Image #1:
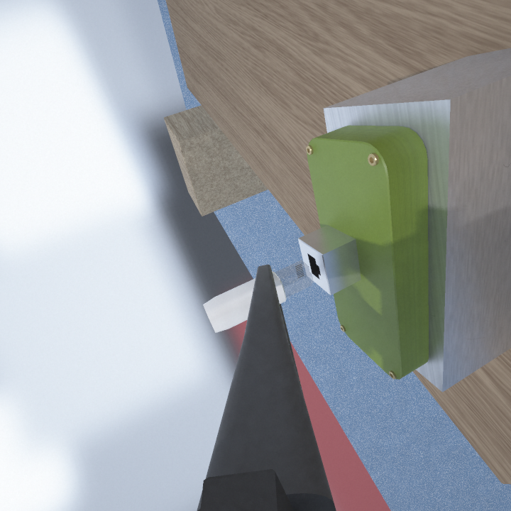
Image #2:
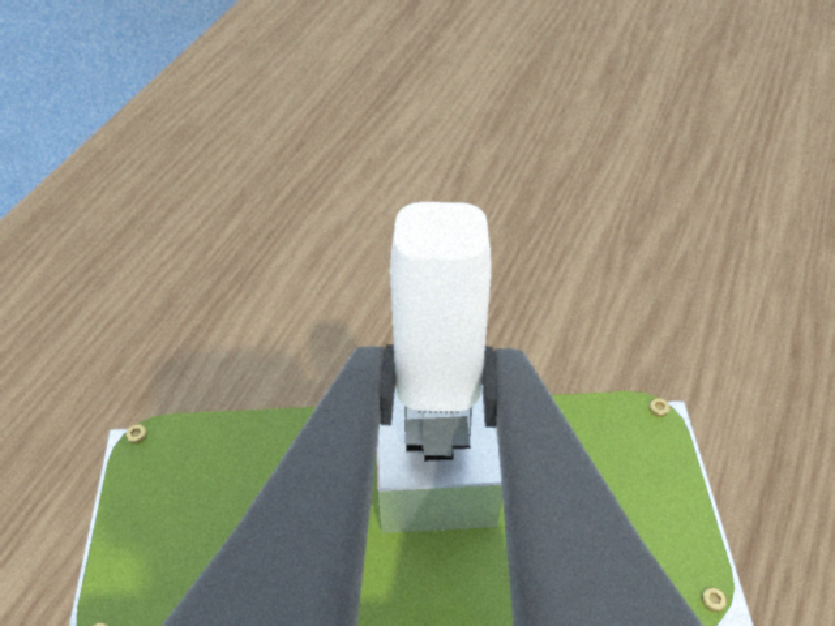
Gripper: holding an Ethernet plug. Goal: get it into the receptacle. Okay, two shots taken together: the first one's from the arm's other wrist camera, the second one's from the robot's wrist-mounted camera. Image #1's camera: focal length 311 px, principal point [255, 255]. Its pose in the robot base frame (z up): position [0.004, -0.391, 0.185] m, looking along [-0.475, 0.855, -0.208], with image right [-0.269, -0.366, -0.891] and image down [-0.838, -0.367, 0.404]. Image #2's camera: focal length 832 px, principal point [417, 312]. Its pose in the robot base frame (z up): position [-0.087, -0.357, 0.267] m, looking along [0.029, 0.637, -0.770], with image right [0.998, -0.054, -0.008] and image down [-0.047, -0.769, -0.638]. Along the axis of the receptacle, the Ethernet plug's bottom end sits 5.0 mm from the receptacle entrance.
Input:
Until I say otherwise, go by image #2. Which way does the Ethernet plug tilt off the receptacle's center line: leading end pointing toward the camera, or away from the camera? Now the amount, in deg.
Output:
toward, 1°
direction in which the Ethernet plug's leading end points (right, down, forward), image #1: [0.90, -0.40, 0.19]
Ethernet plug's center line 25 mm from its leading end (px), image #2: [439, 345]
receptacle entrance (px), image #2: [437, 433]
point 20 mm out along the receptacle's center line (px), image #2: [438, 372]
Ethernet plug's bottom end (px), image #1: [307, 272]
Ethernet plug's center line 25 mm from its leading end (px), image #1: [260, 294]
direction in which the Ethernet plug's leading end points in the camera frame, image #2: [0.01, 0.65, 0.76]
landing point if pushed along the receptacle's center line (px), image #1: [315, 268]
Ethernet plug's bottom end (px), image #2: [438, 430]
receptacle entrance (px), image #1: [313, 266]
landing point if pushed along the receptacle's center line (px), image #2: [437, 443]
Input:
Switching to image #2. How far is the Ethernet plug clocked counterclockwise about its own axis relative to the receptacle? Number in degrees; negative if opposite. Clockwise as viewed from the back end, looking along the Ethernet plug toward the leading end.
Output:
-5
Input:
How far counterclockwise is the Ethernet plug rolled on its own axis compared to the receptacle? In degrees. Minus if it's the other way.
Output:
-5
